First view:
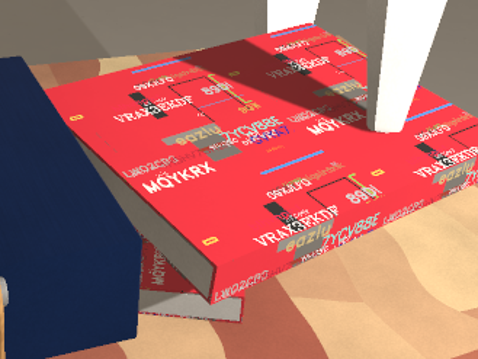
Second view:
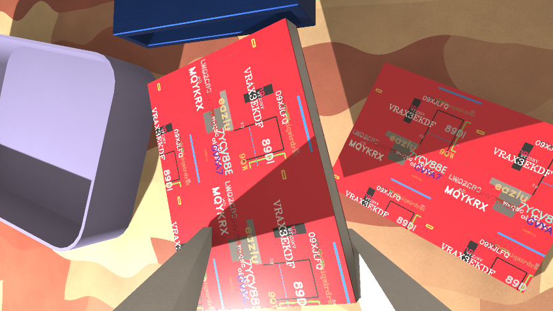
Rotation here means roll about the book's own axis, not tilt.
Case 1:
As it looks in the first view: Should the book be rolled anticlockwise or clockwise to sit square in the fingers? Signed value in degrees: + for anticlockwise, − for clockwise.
30.0
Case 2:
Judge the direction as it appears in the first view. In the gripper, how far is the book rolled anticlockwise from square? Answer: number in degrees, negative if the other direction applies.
-30.0
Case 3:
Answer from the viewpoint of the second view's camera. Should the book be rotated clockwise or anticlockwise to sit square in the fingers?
clockwise
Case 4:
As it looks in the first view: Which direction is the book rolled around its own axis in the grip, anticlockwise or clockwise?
clockwise
